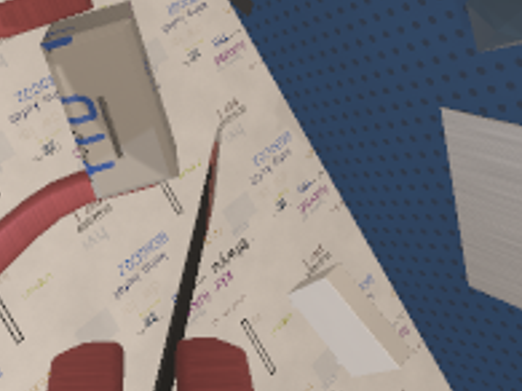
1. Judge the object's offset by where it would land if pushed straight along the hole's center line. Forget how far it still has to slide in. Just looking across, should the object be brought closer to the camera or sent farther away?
farther away
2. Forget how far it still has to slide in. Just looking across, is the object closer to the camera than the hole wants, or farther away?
closer
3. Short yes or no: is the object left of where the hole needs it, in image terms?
No
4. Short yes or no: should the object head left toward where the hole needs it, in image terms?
Yes
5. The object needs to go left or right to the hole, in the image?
Left
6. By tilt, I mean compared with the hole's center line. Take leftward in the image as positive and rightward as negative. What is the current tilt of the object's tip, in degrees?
-13°
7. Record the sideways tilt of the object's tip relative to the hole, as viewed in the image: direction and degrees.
Right, 13°
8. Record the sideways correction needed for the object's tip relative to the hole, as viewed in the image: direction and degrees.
Left, 13°
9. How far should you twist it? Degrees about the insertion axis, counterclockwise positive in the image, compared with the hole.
+20
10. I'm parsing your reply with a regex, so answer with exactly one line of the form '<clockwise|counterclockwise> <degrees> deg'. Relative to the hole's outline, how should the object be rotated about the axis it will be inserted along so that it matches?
counterclockwise 20 deg
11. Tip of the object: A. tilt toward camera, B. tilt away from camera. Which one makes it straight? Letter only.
B
